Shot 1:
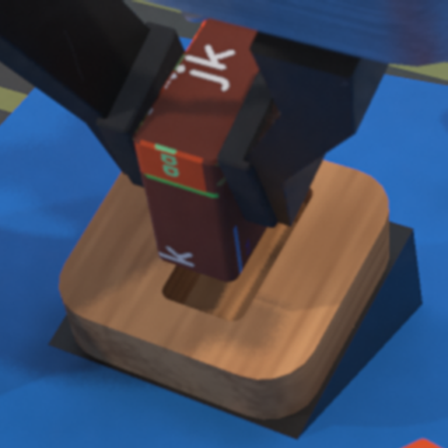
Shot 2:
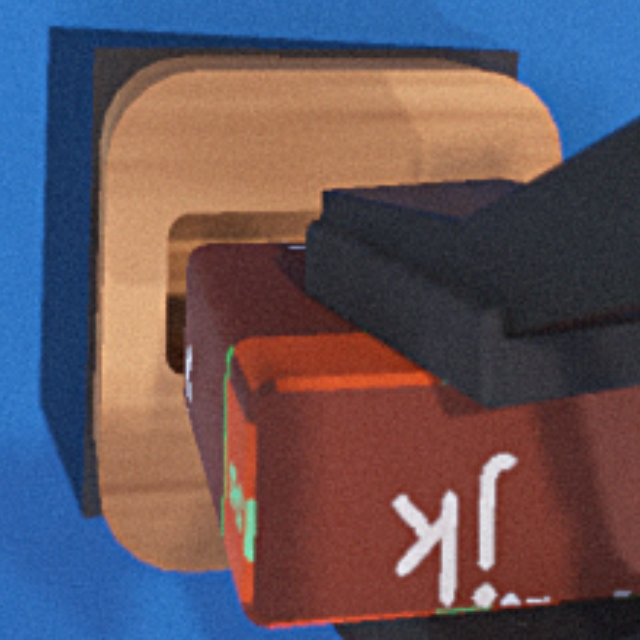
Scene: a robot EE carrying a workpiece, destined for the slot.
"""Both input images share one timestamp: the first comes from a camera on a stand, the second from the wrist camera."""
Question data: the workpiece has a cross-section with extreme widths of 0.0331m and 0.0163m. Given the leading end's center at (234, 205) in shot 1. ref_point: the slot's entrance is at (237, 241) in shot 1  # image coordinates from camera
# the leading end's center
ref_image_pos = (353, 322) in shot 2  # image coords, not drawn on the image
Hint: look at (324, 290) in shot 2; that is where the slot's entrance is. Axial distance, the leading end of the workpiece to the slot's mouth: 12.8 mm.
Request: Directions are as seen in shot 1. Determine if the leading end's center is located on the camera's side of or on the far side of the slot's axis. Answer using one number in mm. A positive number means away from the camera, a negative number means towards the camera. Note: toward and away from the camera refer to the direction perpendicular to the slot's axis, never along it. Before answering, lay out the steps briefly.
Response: Shot 1: leading end at (234, 205), slot at (237, 241)
Shot 2: leading end at (353, 322), slot at (324, 290)
Let g be the gap along the axis, d the offset away from shot 1's camera, and s the offset to the right in shot 1
s ≈ 0.4 mm
In shot 1 it looks 7.0 mm out along the axis: 0.56 g + 0.83 d = 7.0
In shot 2 it looks 0.3 mm across the axis (right is positive): -0.99 d + 0.11 s = 0.3
Solving: g = 12.9 mm, d = -0.3 mm
Final answer: -0.3

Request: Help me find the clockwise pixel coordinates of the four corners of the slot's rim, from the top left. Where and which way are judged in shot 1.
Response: (236, 163), (317, 188), (239, 324), (157, 295)

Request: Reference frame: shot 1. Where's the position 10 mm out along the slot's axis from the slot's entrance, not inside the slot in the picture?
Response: (233, 213)

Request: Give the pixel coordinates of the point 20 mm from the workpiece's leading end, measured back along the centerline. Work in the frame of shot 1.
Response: (225, 141)

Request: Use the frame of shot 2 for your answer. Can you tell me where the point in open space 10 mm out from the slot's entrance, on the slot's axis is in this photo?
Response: (346, 318)

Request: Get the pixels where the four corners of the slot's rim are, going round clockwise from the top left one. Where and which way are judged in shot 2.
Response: (168, 213), (476, 207), (472, 363), (164, 377)

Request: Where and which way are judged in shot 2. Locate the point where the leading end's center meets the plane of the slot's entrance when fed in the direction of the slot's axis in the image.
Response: (324, 286)

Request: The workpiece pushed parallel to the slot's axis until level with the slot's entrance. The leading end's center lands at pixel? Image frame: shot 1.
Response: (239, 242)
